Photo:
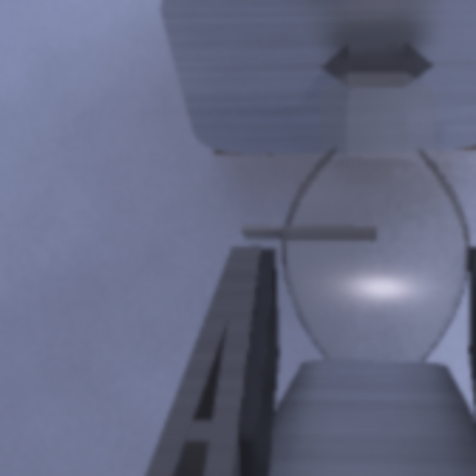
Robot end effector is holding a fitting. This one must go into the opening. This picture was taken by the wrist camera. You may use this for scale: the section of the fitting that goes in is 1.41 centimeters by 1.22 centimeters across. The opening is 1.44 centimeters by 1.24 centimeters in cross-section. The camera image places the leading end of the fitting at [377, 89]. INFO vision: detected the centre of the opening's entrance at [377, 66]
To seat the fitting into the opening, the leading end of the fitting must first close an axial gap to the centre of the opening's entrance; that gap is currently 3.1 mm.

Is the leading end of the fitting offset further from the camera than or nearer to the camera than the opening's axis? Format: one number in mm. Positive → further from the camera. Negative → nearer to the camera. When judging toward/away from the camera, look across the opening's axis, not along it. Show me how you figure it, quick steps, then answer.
Tip at [377, 89], opening at [377, 66]
Gap along the axis ≈ 3.1 mm
Pushed straight in, it lands at [377, 66]
Its miss has a component of 0.1 px nearer to the camera
Scale that way ≈ 3.59 px/mm
Offset = 0.1 / 3.59 = 0.0 mm
=> 0.0
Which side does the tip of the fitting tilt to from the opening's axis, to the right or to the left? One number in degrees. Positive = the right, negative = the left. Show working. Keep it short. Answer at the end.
Tip at [377, 89]
30 mm back along its center line: [374, 346]
If it were straight, that would be at [384, 340]
The difference has a component of 9.8 px to the left
At about 8.99 px/mm, that's 9.8 / 8.99 = 1.1 mm
Its tail end leans asin(1.1 / 30) = 2° that way, so its tip points to the right
=> +2
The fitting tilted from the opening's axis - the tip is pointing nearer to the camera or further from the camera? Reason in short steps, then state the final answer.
Tip at [377, 89]
30 mm back along its center line: [374, 346]
If it were straight, that would be at [384, 340]
The difference has a component of 6.7 px further from the camera
At about 2.57 px/mm, that's 6.7 / 2.57 = 2.6 mm
Its tail end leans asin(2.6 / 30) = 5° that way, so its tip points nearer to the camera
=> Nearer
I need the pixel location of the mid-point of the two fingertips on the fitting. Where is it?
[373, 299]
